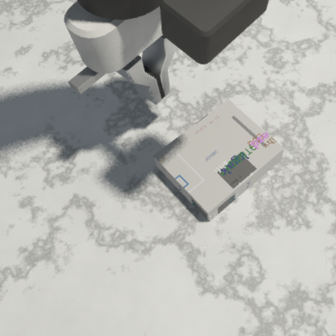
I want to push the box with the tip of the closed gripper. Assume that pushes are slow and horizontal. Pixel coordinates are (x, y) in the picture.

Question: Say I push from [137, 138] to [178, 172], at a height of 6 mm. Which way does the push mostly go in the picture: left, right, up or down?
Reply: right

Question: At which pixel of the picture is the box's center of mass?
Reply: [219, 157]

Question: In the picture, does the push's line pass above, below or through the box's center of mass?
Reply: Below it

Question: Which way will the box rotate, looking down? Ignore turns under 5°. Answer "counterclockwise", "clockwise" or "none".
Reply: counterclockwise
